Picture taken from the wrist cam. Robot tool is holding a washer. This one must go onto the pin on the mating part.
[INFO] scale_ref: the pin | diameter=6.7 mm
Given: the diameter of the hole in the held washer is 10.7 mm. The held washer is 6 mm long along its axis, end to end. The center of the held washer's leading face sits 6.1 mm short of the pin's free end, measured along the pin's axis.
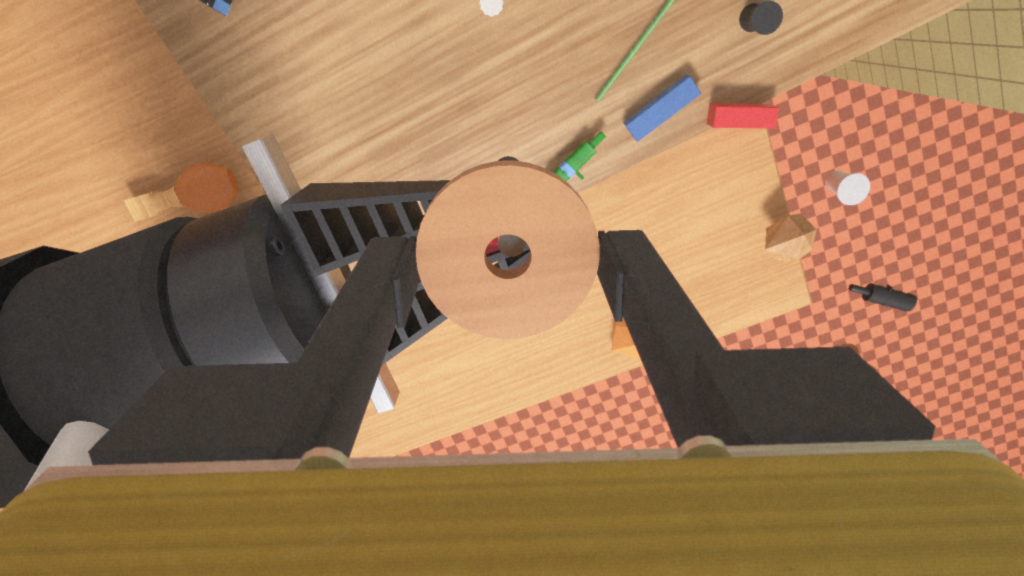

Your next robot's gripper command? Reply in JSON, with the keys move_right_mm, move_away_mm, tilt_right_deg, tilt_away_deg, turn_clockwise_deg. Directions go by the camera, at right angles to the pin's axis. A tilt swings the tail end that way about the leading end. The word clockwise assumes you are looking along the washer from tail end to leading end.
{"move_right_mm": 1.0, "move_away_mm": 1.0, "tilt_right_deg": 0, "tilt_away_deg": 0, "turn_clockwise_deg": 0}
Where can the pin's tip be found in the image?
[511, 243]
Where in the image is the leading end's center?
[507, 248]
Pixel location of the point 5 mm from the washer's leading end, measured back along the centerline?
[507, 255]
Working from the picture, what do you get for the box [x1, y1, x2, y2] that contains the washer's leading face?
[419, 160, 595, 327]
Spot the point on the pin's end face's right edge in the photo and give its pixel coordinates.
[525, 243]
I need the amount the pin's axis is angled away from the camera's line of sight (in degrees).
19°
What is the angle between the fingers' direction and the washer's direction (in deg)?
0°
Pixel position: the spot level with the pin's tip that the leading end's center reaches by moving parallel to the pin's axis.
[507, 240]
